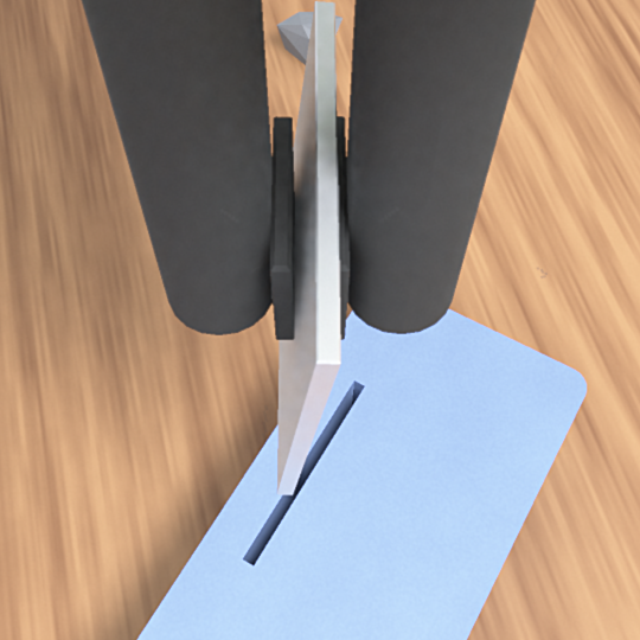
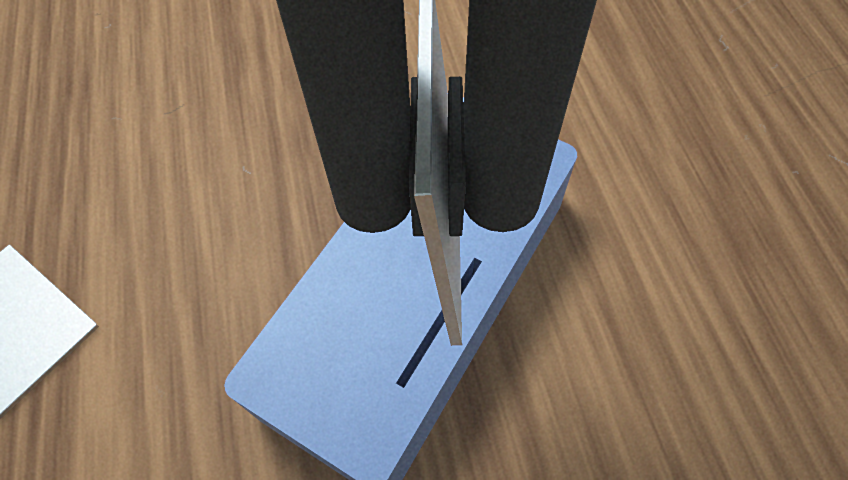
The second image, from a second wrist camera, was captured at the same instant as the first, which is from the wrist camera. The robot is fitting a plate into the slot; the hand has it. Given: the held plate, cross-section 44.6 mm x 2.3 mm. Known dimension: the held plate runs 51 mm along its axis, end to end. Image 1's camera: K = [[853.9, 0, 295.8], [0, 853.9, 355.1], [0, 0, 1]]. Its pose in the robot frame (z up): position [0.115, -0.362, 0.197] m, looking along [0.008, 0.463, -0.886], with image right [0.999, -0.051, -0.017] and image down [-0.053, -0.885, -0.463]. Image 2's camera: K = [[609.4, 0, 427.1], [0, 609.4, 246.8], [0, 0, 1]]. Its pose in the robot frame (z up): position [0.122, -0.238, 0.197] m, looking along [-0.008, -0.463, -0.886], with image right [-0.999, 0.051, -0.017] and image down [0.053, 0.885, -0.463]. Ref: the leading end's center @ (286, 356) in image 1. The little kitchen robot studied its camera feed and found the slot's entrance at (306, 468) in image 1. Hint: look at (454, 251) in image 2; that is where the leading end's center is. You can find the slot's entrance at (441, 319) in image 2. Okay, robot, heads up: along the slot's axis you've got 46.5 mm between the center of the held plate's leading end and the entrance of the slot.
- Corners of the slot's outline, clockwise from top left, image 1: (354, 380), (365, 386), (253, 566), (242, 559)
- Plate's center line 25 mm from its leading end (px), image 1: (302, 281)
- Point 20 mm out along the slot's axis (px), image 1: (306, 431)
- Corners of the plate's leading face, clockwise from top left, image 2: (448, 172), (458, 171), (462, 345), (450, 346)
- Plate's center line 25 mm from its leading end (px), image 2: (442, 181)
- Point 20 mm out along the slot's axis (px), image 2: (441, 291)
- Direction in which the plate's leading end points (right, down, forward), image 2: [0.13, 0.53, 0.84]
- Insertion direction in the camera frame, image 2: [0.02, 0.46, 0.89]
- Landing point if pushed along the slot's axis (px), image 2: (451, 325)
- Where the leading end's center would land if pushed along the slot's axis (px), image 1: (292, 460)
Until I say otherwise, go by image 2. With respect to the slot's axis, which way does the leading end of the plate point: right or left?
Right
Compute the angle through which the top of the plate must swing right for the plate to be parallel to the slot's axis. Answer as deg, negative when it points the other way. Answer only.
+7
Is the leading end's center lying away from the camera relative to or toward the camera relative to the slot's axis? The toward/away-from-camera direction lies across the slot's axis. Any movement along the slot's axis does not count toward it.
Toward
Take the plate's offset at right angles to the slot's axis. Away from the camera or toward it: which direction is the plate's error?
Toward the camera.
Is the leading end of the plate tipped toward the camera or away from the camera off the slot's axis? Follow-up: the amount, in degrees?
Toward, 4 degrees
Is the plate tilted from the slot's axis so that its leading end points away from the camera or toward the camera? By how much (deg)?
Toward, 4 degrees
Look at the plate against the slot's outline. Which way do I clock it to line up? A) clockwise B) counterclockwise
A
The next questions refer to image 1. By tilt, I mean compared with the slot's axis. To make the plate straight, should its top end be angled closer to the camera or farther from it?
It should be angled farther from the camera.
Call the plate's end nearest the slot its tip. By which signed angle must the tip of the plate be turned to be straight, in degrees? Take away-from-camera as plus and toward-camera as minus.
-5°
